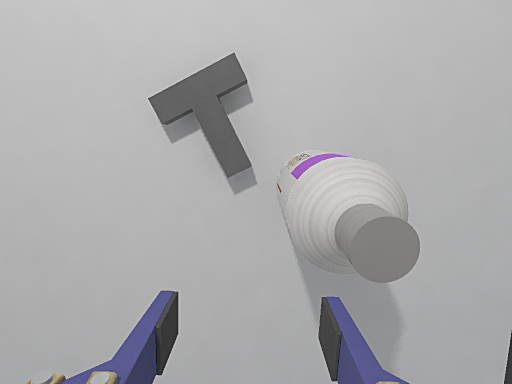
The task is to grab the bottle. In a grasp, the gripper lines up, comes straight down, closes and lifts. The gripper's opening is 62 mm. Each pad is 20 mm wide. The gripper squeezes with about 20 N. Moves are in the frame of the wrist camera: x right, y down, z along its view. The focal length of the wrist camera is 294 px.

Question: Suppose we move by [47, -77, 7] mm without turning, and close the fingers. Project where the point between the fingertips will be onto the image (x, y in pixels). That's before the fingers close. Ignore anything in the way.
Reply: [350, 143]

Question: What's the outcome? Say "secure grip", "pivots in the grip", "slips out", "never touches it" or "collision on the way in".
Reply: never touches it

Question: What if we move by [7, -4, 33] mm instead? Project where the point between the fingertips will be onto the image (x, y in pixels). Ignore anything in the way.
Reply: [263, 282]

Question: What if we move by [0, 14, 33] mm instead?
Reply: [250, 315]
